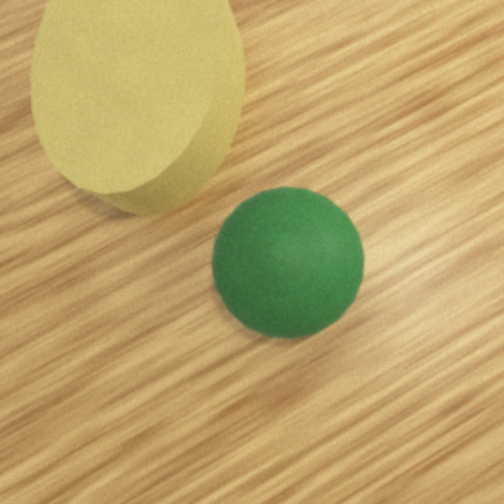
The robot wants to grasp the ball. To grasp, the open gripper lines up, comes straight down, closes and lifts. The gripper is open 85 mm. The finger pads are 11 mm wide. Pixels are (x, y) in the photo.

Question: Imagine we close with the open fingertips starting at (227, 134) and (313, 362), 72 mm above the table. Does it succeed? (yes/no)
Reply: no
